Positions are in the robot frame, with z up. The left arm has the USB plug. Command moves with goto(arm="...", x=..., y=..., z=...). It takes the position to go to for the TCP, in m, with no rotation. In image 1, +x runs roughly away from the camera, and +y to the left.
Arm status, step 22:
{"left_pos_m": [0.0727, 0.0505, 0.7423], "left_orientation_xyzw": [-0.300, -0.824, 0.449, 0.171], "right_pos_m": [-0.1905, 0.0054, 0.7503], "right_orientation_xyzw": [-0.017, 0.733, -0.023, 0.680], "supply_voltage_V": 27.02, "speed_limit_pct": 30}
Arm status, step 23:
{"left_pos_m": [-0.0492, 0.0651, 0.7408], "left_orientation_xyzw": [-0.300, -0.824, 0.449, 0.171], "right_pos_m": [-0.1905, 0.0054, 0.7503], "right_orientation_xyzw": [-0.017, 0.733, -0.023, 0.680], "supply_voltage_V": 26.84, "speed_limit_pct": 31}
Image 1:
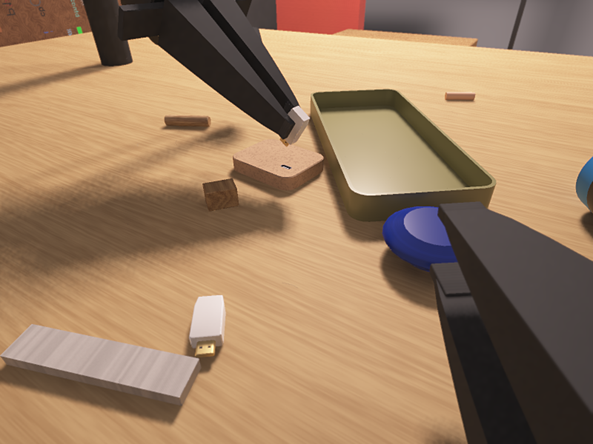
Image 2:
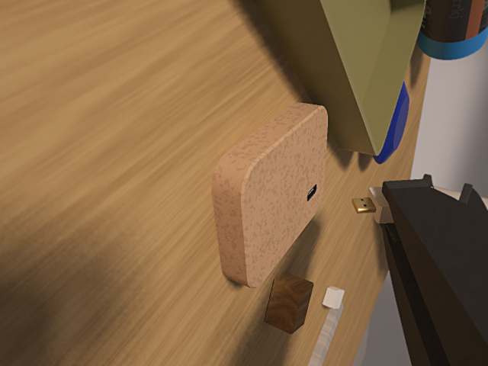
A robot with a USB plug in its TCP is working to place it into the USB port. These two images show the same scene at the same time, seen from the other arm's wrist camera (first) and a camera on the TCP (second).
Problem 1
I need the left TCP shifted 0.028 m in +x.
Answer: goto(arm="left", x=-0.0212, y=0.0651, z=0.7408)
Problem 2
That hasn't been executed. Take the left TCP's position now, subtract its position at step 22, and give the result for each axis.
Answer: [-0.1219, 0.0146, -0.0015]
